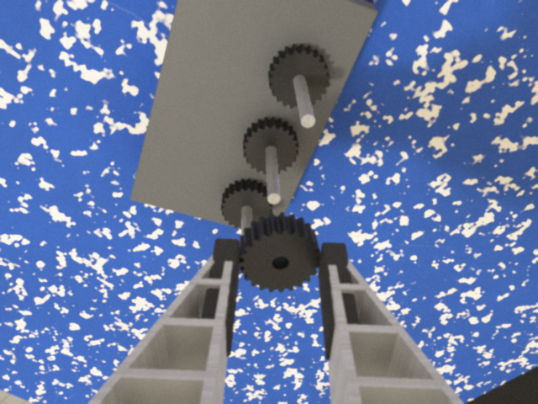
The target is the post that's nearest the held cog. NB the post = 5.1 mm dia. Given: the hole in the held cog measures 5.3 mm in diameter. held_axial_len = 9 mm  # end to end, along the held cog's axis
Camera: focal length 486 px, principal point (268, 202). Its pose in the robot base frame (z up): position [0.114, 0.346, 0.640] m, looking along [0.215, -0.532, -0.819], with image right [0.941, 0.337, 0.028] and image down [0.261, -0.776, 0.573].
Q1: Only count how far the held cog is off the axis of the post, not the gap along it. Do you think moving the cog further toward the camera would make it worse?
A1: Yes
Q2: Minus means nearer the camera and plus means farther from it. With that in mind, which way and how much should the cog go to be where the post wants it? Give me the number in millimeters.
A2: +6.1 mm
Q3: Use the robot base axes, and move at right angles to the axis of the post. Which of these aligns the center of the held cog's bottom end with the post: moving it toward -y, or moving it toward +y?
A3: -y
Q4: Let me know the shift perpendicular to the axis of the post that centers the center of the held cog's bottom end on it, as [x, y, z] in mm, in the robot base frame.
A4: [2.1, -5.7, 0.0]
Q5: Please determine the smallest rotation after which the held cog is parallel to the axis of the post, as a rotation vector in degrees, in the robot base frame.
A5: [1, -3, 0]
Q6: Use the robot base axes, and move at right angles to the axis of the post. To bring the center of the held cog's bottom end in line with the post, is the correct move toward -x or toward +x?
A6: +x
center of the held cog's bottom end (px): (277, 243)
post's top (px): (273, 198)
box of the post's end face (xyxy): [267, 193, 280, 204]
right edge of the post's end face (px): (280, 198)
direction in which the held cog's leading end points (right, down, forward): [-0.08, -0.57, 0.81]
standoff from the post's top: 34.7 mm
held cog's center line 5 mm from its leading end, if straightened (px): (278, 254)
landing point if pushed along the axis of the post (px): (273, 185)
